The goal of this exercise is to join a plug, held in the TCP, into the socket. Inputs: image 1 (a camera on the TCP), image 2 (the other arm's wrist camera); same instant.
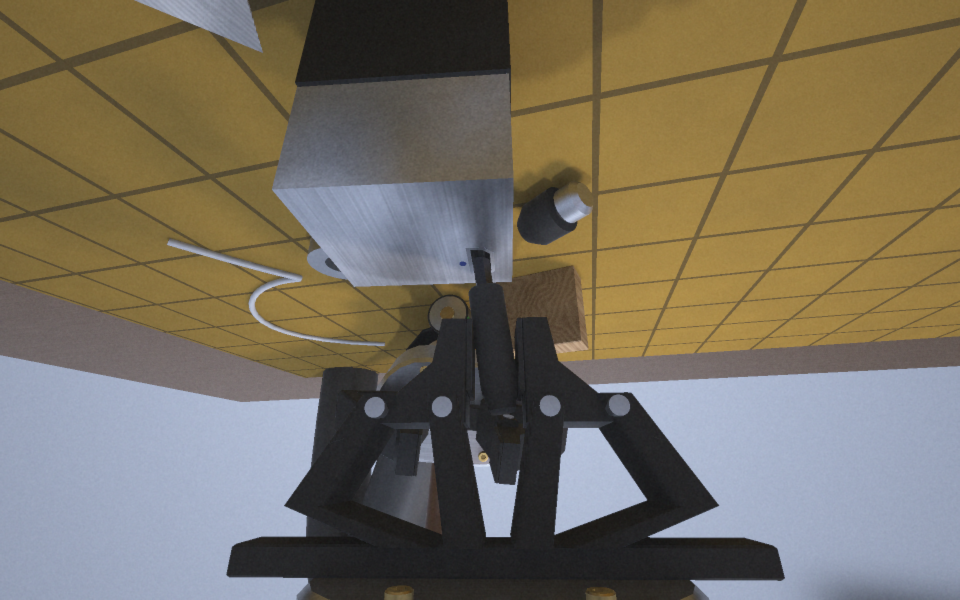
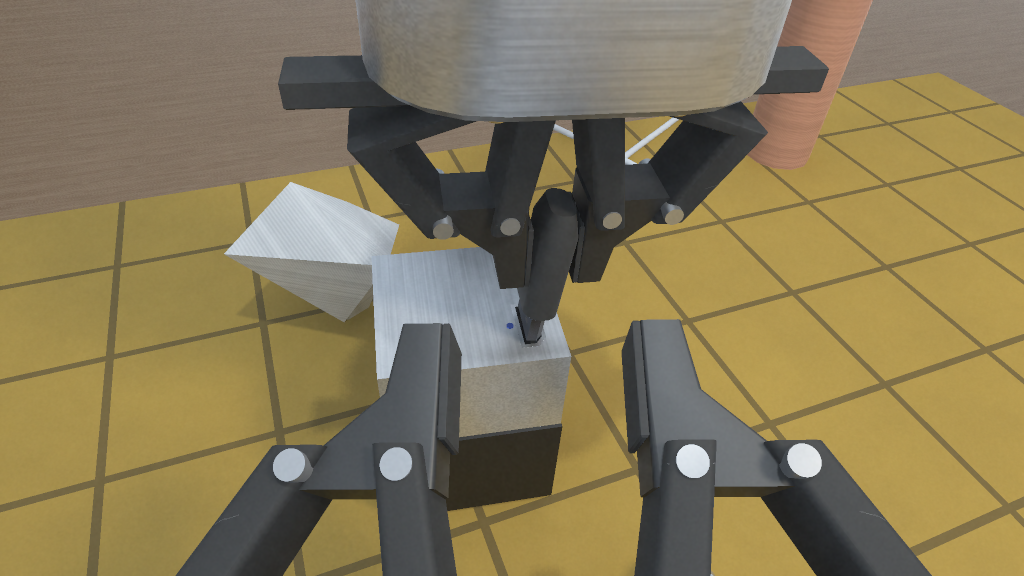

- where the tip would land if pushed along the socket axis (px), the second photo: [529, 326]
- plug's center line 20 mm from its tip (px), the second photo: [543, 268]
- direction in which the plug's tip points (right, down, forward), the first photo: [-0.13, -0.91, 0.40]
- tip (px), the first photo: [481, 267]
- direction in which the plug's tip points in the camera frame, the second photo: [-0.17, 0.74, 0.65]
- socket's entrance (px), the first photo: [481, 262]
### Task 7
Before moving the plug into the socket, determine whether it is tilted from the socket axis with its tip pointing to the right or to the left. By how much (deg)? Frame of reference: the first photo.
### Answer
left, 7.2°
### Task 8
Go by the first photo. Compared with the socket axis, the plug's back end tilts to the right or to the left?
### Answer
right
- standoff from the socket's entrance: 1.3 mm
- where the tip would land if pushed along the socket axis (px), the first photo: [481, 263]
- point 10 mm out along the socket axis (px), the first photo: [481, 294]
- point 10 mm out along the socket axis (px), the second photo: [531, 298]
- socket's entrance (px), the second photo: [528, 324]
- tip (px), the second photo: [529, 322]
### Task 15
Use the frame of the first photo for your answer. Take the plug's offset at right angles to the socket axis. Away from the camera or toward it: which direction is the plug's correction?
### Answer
Toward the camera.
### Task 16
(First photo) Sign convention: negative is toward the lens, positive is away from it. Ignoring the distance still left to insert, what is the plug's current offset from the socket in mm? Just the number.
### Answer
0.8
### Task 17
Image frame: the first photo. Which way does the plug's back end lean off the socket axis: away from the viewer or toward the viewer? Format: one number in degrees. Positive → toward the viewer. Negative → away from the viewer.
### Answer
+0.7
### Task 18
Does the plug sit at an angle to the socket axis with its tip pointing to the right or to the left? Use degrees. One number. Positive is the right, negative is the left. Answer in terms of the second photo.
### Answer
-6.9
